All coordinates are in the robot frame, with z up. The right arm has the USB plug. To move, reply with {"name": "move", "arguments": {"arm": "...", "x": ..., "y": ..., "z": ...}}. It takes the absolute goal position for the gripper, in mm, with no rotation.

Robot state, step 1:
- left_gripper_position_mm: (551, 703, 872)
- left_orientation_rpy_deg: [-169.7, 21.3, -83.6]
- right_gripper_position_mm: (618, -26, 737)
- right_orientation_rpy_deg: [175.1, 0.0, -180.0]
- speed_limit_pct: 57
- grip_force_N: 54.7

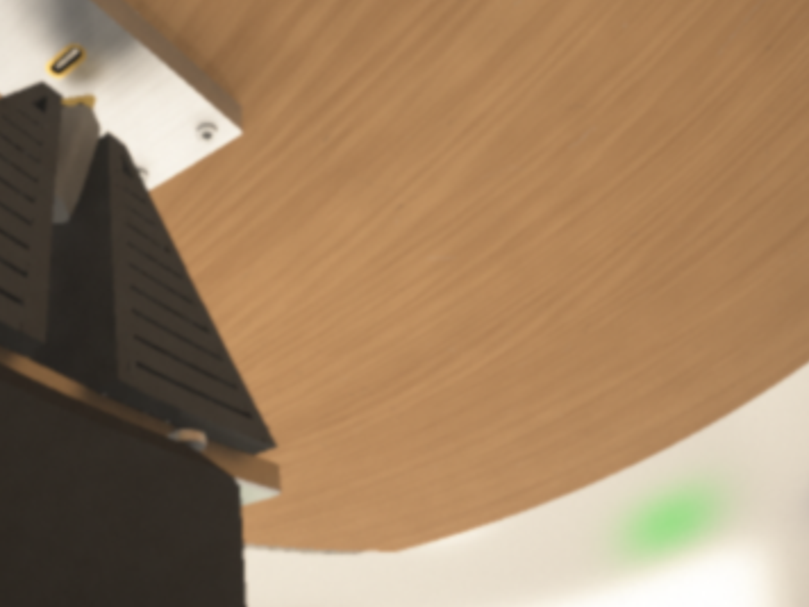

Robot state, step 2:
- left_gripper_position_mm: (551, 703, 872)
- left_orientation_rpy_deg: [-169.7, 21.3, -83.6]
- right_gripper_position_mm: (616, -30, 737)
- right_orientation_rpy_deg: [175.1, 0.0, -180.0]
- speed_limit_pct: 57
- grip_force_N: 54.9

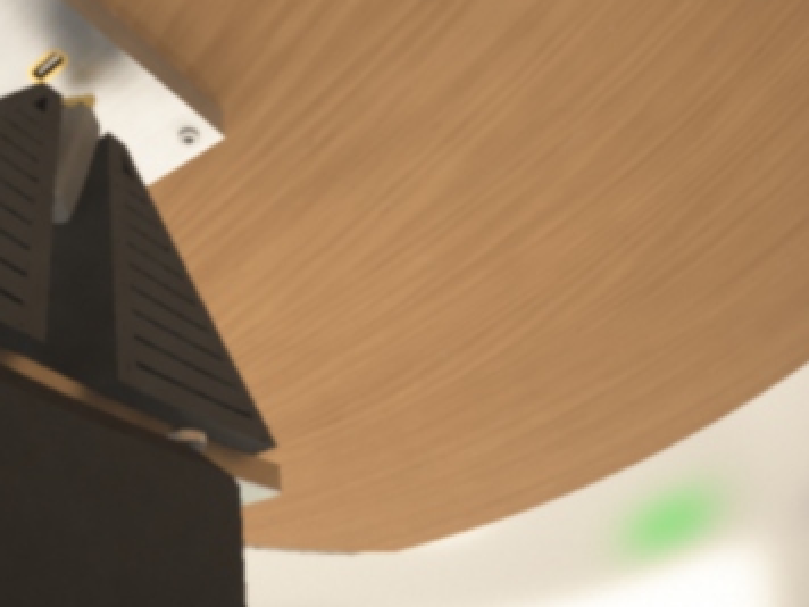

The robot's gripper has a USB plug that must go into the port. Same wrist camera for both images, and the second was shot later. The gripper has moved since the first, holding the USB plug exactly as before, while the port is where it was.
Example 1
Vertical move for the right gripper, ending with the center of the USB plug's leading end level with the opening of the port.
{"name": "move", "arguments": {"arm": "right", "x": 616, "y": -30, "z": 735}}
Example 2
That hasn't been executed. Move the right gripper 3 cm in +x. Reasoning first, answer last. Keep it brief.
Now at (616, -30, 737)
Move by (30, 0, 0)
x: 616 + 30 = 646
y: -30 + 0 = -30
z: 737 + 0 = 737
Final answer: {"name": "move", "arguments": {"arm": "right", "x": 646, "y": -30, "z": 737}}
